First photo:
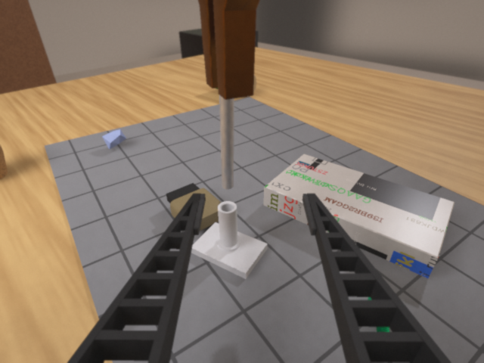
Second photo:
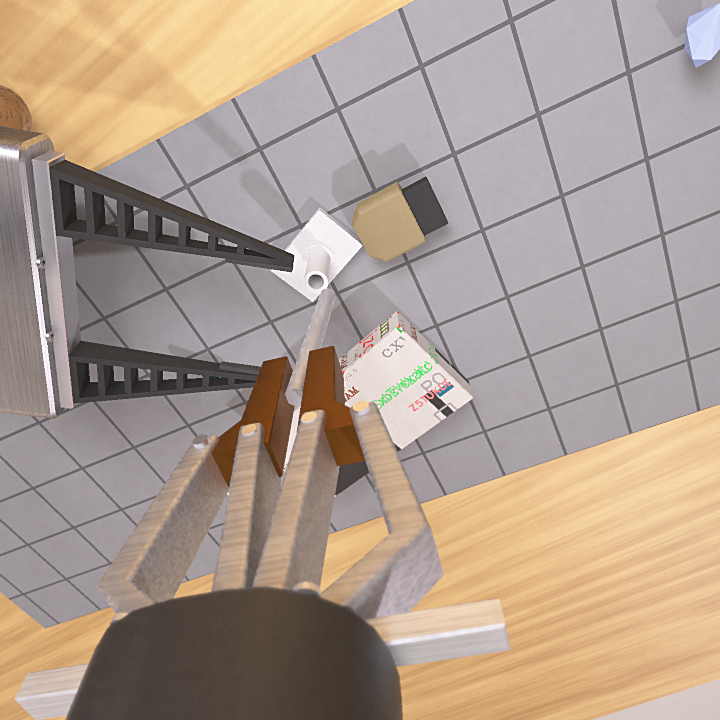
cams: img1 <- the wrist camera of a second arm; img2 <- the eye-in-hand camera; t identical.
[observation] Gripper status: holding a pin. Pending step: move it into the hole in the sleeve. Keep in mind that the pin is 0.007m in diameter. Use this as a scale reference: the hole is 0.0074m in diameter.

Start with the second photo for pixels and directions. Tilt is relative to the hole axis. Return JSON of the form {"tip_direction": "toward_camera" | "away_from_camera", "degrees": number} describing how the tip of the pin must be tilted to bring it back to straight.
{"tip_direction": "away_from_camera", "degrees": 1.9}
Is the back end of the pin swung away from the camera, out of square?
Yes
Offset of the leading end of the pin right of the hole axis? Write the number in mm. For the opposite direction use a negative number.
+6.2
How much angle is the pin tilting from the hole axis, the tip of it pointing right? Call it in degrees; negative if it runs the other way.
+5.0
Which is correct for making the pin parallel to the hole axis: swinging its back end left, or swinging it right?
right
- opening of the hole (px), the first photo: (227, 207)
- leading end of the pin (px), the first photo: (227, 185)
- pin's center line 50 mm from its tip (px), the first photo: (226, 105)
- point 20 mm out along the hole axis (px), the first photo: (225, 178)
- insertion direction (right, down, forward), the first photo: [0.01, 0.83, 0.55]
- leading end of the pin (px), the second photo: (328, 295)
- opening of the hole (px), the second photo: (315, 282)
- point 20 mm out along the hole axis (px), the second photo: (312, 301)
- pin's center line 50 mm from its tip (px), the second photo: (308, 354)
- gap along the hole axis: 11.1 mm
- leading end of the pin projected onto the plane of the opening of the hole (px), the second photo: (329, 285)
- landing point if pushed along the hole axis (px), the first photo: (228, 200)
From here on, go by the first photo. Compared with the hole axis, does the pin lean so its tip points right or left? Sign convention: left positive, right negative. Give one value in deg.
+1.5
